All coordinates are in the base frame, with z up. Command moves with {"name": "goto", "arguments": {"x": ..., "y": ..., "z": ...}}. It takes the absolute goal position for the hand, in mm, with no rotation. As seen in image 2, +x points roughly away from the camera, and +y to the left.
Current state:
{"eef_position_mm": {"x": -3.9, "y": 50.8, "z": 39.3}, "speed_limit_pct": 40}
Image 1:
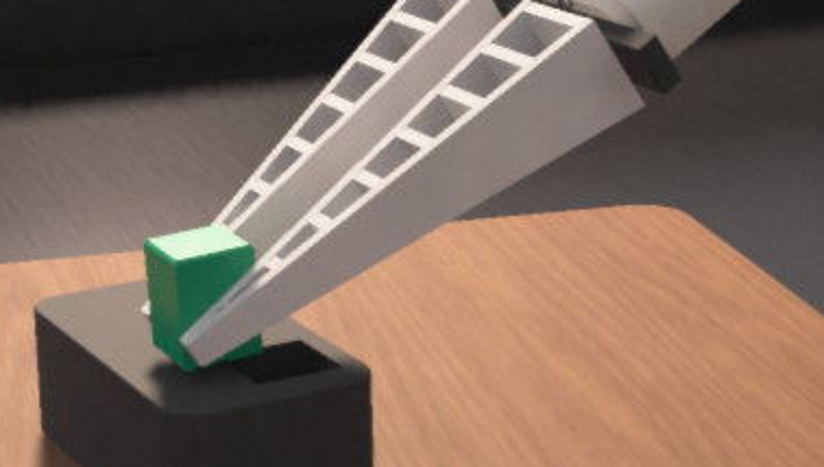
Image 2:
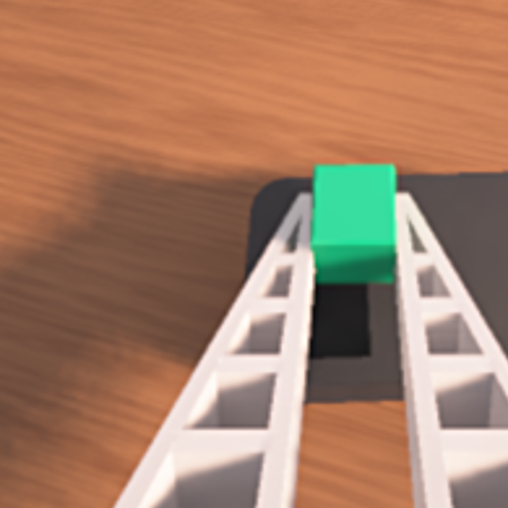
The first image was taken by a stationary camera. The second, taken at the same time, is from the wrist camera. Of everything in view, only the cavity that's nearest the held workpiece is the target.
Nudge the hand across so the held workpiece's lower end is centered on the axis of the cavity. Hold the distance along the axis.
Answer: {"name": "goto", "arguments": {"x": -18.6, "y": 57.5, "z": 39.3}}
